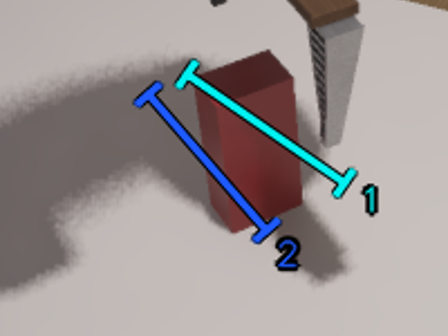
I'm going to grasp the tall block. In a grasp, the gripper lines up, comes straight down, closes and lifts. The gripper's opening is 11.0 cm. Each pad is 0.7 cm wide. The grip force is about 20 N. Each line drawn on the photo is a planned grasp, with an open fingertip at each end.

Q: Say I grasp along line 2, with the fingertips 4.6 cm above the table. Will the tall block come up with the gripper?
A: No.
